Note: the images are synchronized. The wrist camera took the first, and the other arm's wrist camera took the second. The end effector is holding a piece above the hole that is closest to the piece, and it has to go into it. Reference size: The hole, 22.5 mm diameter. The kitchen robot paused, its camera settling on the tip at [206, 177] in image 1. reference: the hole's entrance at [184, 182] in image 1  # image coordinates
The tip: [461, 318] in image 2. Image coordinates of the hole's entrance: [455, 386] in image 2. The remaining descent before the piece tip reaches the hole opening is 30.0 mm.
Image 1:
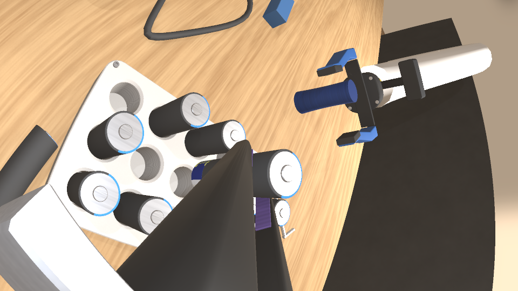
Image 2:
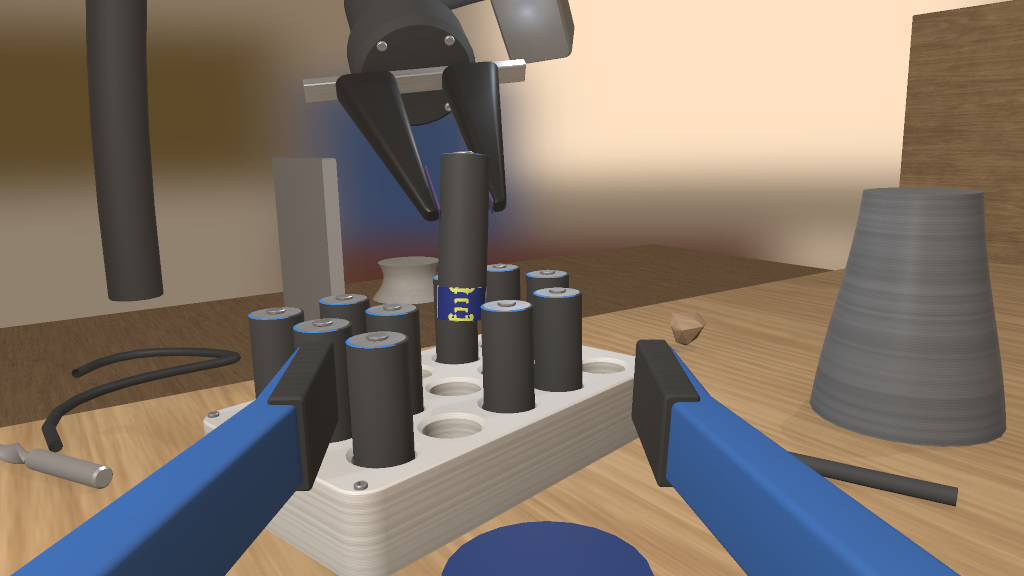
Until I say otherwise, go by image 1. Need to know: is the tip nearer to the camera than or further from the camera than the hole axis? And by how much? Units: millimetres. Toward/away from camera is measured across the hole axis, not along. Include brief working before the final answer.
Image 1: tip at [206, 177], hole at [184, 182]
Image 2: tip at [461, 318], hole at [455, 386]
Let g be the gap along the axis, d the offset away from image 1's camera, and s the offset downward in image 1
s ≈ -3.1 mm
In image 1 it looks 13.4 mm out along the axis: 0.52 g + 0.86 d + 0.01 s = 13.4
In image 2 it looks 28.7 mm out along the axis: 0.95 g - 0.29 d + 0.14 s = 28.7
Solving: g = 29.9 mm, d = -2.5 mm
So: 2.5 mm nearer
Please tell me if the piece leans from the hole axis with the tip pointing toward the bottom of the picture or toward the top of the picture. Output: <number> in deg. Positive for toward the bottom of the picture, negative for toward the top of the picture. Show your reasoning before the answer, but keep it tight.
Tip at [206, 177]
50 mm back along its center line: [256, 175]
If it were straight, that would be at [266, 176]
The difference has a component of 1.0 px toward the top of the picture
At about 2.07 px/mm, that's 1.0 / 2.07 = 0.5 mm
Its rear end leans asin(0.5 / 50) = 1° that way, so its tip points toward the bottom of the picture
So: 1
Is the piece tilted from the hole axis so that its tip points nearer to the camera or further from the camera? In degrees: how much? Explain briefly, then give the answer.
Tip at [206, 177]
50 mm back along its center line: [256, 175]
If it were straight, that would be at [266, 176]
The difference has a component of 9.0 px nearer to the camera
At about 1.4 px/mm, that's 9.0 / 1.4 = 6.4 mm
Its rear end leans asin(6.4 / 50) = 7° that way, so its tip points further from the camera
So: 7° further
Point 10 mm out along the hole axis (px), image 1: [192, 182]
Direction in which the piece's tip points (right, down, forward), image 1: [-0.64, 0.12, 0.76]
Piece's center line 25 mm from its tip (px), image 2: [462, 260]
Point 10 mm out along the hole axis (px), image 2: [454, 364]
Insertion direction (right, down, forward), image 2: [0.02, 0.98, 0.19]
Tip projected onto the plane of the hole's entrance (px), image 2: [463, 385]
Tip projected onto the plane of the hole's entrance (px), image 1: [181, 177]
